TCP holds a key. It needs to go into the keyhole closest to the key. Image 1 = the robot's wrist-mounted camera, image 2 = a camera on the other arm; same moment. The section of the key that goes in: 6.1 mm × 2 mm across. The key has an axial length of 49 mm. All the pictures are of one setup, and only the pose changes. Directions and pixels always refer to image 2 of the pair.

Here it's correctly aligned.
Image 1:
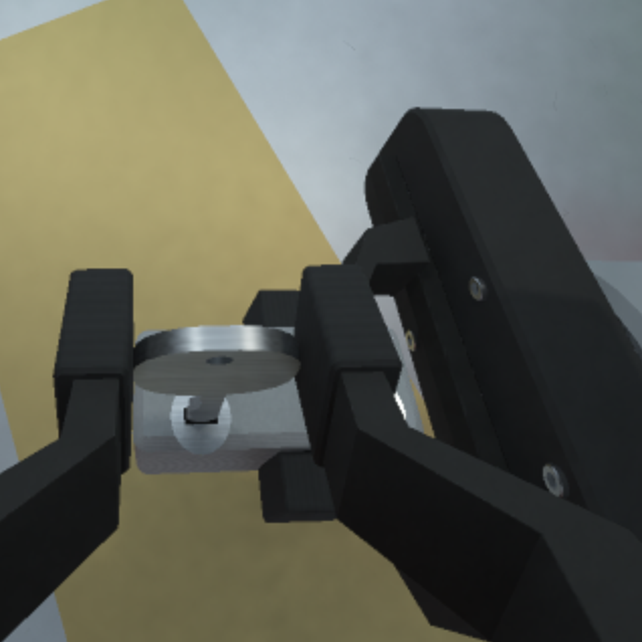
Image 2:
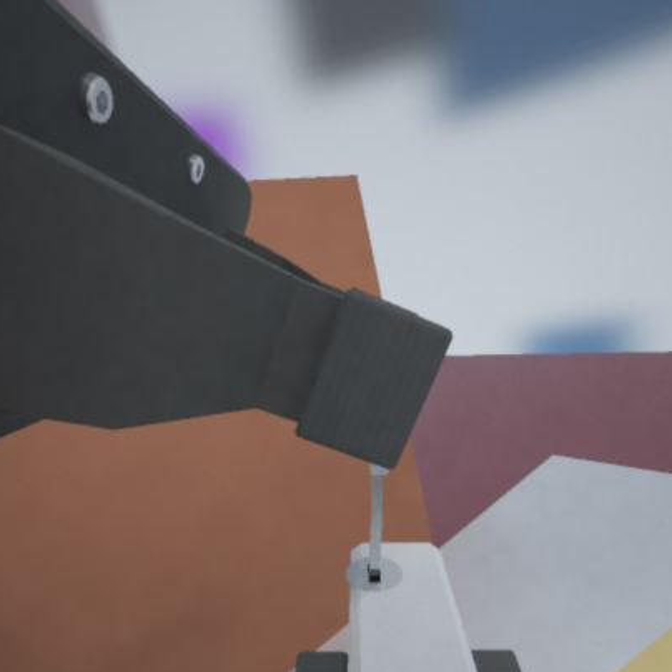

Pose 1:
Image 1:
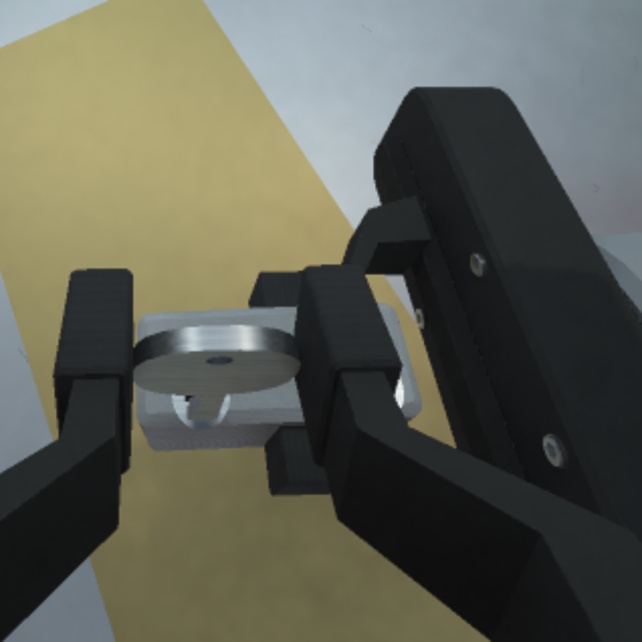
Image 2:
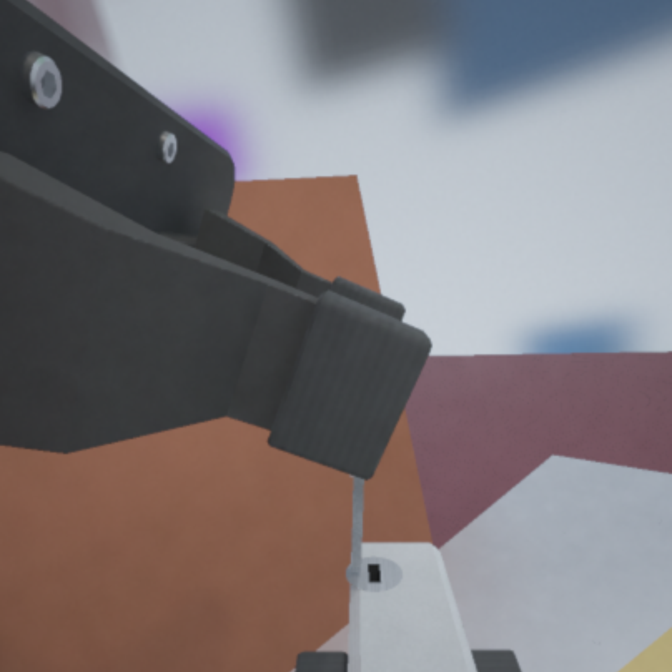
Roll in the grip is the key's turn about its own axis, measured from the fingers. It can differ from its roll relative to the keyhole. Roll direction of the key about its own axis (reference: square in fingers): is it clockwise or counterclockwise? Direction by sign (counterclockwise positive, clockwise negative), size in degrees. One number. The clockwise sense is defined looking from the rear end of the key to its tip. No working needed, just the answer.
0.0
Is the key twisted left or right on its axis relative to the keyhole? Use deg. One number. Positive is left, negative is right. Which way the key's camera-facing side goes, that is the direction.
0.0
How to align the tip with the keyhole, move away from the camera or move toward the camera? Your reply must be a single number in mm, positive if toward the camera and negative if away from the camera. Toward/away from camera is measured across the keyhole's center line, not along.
0.1
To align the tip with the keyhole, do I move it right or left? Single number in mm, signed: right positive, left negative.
3.9
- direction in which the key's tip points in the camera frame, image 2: [-0.04, 0.93, 0.36]

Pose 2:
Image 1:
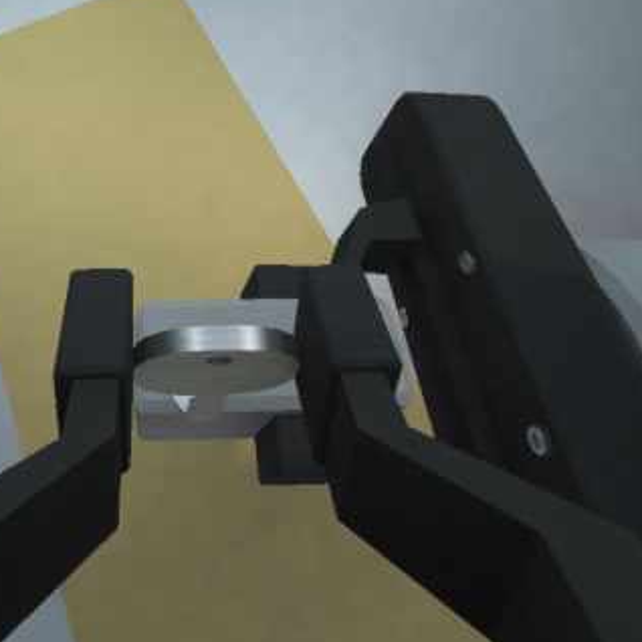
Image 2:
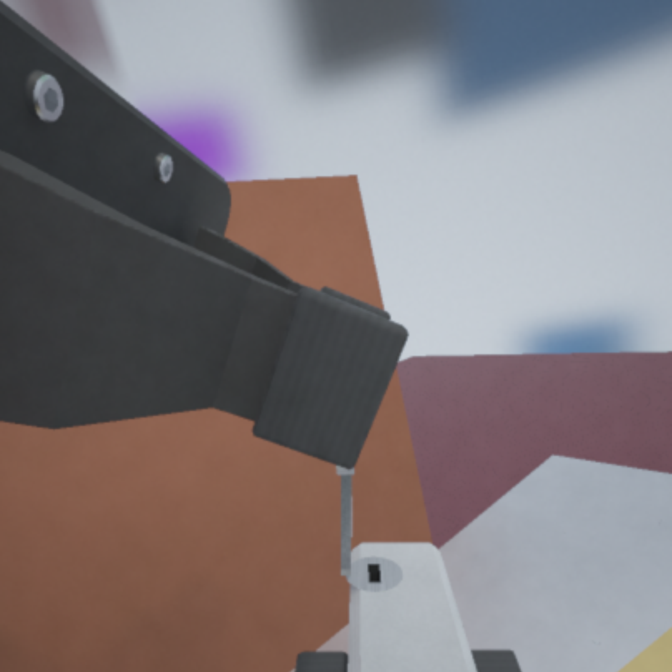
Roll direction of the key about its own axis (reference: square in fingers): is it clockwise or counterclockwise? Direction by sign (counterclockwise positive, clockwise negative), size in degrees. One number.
0.0
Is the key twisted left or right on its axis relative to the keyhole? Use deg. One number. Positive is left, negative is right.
0.0
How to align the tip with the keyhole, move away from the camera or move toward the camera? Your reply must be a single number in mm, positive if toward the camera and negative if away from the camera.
-0.1
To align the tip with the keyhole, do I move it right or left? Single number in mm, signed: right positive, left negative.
5.9
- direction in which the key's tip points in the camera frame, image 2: [-0.02, 0.95, 0.30]
